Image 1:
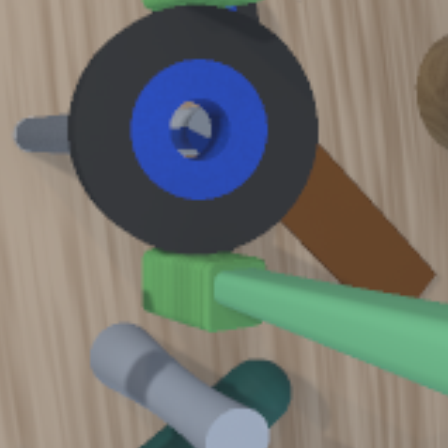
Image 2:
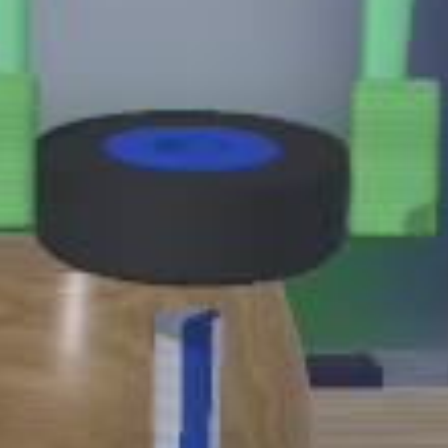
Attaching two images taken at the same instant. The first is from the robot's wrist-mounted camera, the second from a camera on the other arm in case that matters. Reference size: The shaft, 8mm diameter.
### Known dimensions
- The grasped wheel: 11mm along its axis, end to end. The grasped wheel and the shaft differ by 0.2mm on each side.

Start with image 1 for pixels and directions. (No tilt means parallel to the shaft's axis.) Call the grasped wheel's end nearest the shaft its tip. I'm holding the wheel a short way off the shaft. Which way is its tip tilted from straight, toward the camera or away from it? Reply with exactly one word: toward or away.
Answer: away
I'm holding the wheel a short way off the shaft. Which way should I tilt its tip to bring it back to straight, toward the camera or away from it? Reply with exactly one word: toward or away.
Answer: toward
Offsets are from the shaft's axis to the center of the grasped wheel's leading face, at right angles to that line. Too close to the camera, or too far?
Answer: Too close.
